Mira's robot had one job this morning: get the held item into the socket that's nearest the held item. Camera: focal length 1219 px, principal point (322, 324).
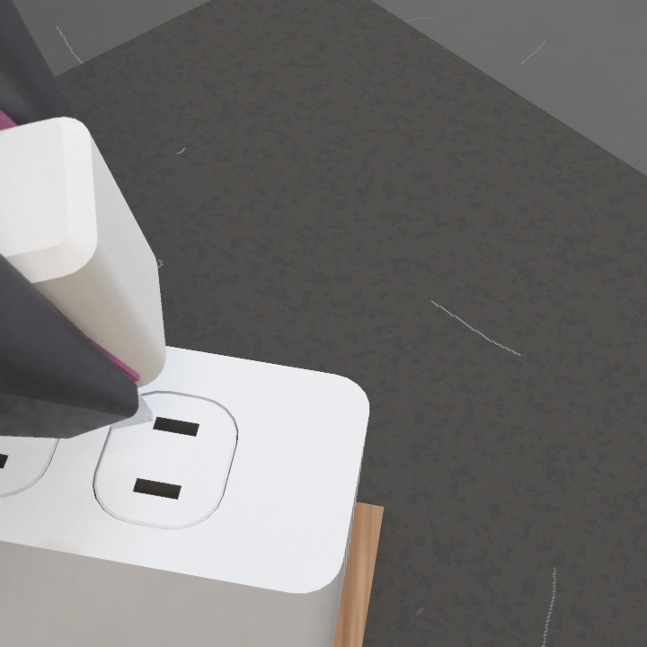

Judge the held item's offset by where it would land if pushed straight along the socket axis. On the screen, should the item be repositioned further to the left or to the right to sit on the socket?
It should be repositioned further to the right.

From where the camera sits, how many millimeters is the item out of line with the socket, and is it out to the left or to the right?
4.8 mm, to the left

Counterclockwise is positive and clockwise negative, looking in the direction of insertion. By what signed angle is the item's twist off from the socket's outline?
+18°

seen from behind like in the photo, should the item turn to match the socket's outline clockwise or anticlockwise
clockwise

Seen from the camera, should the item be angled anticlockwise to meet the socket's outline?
No

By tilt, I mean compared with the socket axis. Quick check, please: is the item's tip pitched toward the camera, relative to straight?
No

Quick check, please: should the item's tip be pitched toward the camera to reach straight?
Yes

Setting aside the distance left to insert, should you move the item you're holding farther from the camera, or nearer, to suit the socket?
Nearer

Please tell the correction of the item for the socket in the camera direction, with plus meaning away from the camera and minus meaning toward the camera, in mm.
-1.5 mm

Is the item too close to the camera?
No.

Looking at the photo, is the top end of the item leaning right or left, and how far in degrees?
Left, 14°

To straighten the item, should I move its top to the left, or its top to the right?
Top to the right
